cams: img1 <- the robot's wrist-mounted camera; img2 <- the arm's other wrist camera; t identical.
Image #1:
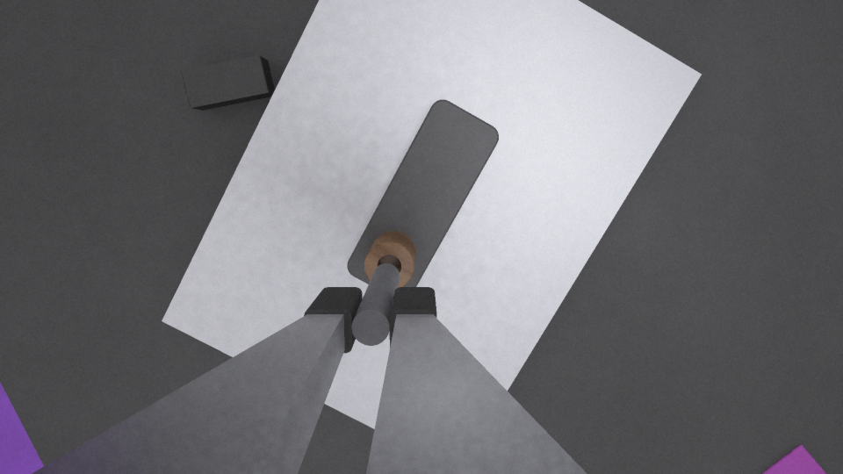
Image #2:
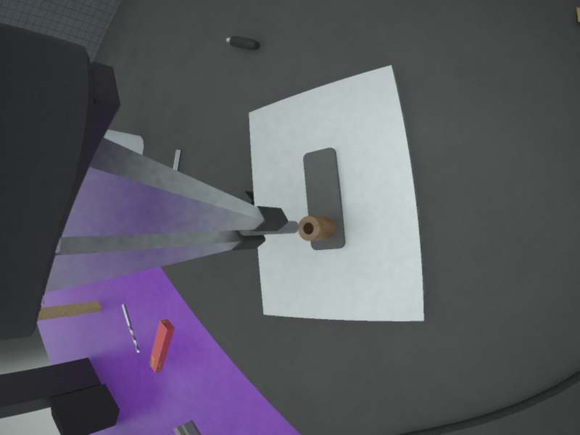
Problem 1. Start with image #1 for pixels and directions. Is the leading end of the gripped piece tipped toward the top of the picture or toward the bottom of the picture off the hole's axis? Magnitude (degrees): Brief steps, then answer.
Leading end at (386, 276)
30 mm back along its center line: (377, 306)
If it were straight, that would be at (377, 306)
The difference has a component of 0.0 px toward the bottom of the picture
At about 4.1 px/mm, that's 0.0 / 4.1 = 0.0 mm
Its rear end leans asin(0.0 / 30) = 0° that way
=> 0°

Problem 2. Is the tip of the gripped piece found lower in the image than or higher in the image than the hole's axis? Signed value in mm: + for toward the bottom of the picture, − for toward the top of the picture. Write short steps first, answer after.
Leading end at (386, 276), hole at (389, 266)
Gap along the axis ≈ 17.9 mm
Pushed straight in, it lands at (390, 263)
Its miss has a component of 3.1 px toward the top of the picture
Scale that way ≈ 2.96 px/mm
Offset = 3.1 / 2.96 = 1.0 mm
=> -1.0

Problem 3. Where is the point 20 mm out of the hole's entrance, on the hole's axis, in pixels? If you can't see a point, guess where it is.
(384, 281)

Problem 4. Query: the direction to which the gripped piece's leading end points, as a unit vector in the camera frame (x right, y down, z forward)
[0.00, -0.15, 0.99]

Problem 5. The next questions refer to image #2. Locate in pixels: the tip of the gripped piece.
(293, 227)

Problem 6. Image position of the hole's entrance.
(308, 228)

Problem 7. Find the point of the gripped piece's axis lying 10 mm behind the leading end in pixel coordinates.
(284, 227)

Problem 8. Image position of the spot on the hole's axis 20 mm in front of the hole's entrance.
(291, 228)

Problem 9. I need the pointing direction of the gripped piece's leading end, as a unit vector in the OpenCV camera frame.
[0.55, 0.02, 0.84]

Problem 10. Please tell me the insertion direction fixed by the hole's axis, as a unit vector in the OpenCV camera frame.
[0.55, 0.02, 0.84]

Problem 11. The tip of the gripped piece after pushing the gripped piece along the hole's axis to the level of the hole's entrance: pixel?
(308, 226)
